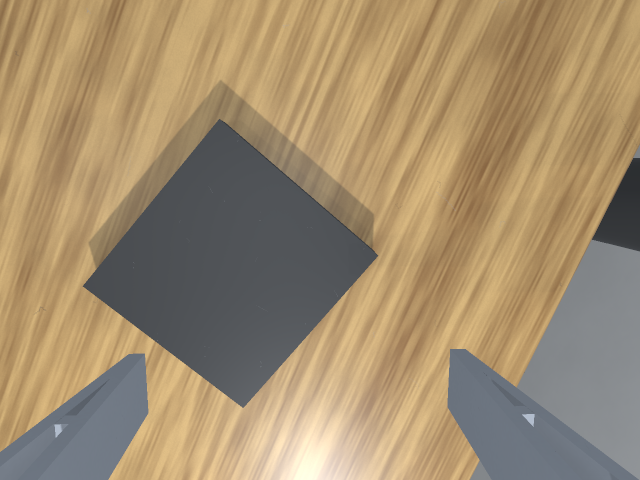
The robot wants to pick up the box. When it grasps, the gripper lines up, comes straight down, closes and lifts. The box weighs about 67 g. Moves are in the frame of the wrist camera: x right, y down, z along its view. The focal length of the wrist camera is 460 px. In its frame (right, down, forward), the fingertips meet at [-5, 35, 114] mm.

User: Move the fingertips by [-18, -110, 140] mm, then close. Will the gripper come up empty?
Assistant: Yes.
